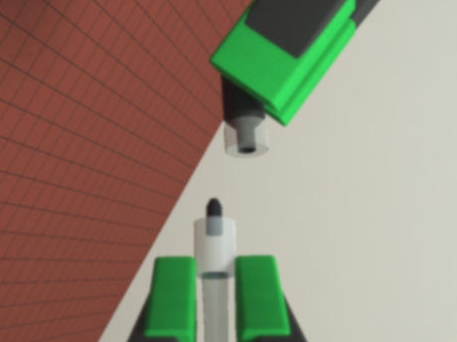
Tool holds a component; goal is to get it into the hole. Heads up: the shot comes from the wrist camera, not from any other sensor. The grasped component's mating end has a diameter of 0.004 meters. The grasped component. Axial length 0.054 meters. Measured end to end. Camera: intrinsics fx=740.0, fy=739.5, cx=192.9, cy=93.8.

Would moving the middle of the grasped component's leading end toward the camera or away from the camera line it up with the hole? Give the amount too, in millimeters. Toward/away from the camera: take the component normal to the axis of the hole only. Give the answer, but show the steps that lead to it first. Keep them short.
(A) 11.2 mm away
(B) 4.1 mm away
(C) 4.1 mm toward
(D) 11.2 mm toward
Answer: Tip at (213, 199), hole at (246, 150)
Gap along the axis ≈ 10.4 mm
Pushed straight in, it lands at (211, 158)
Its miss has a component of 6.0 px away from the camera
Scale that way ≈ 1.45 px/mm
Offset = 6.0 / 1.45 = 4.1 mm
Answer: C

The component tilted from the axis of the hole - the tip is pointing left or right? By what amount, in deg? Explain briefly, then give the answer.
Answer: Tip at (213, 199)
30 mm back along its center line: (216, 328)
If it were straight, that would be at (220, 328)
The difference has a component of 4.9 px left
At about 4.47 px/mm, that's 4.9 / 4.47 = 1.1 mm
Its tail end leans asin(1.1 / 30) = 2° that way, so its tip points right
Answer: Right, 2 deg

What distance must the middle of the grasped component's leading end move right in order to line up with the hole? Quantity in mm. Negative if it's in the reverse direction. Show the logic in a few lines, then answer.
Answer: Tip at (213, 199), hole at (246, 150)
Gap along the axis ≈ 10.4 mm
Pushed straight in, it lands at (211, 158)
Its miss has a component of 35.7 px left
Scale that way ≈ 4.1 px/mm
Offset = 35.7 / 4.1 = 8.7 mm
Answer: +8.7
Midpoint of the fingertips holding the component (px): (215, 293)
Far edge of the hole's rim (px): (246, 153)
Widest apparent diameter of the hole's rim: 19 px
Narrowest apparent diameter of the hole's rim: 7 px
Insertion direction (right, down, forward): [-0.04, -0.90, 0.43]
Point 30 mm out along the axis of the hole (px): (256, 275)
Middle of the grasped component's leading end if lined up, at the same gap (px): (250, 191)
